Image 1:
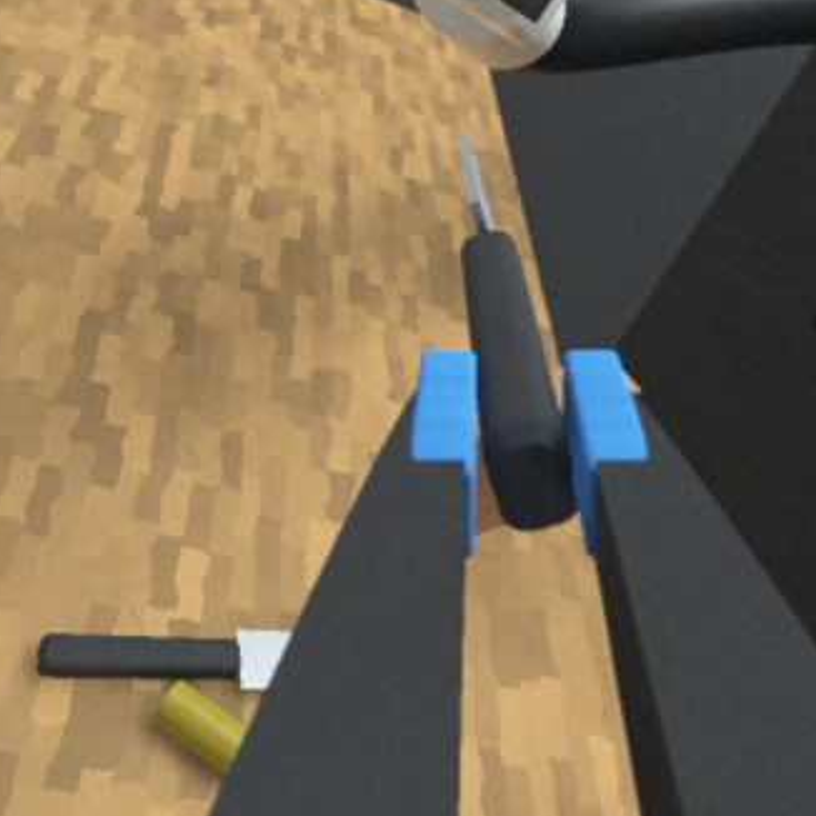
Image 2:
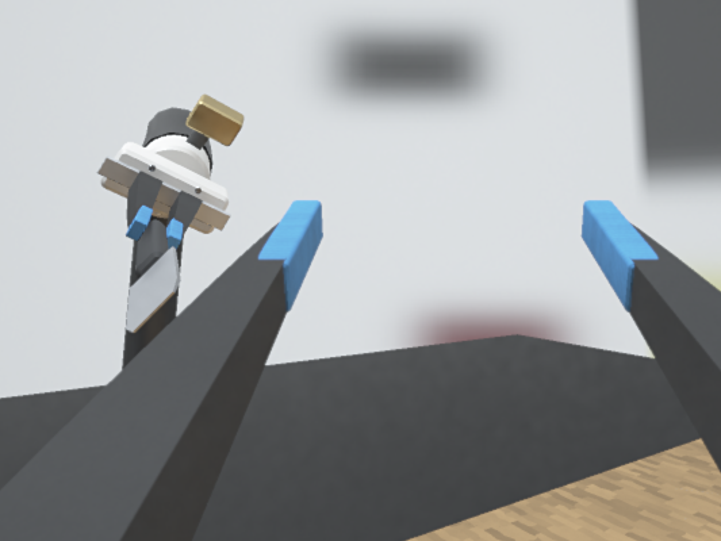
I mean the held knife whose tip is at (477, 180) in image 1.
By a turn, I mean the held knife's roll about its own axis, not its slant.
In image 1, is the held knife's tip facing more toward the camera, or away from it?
Away

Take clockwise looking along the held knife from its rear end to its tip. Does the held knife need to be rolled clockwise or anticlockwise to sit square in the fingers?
Clockwise

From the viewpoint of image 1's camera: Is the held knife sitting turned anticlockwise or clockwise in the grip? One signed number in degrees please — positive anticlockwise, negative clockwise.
16

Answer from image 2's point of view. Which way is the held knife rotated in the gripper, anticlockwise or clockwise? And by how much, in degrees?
Clockwise, 16 deg
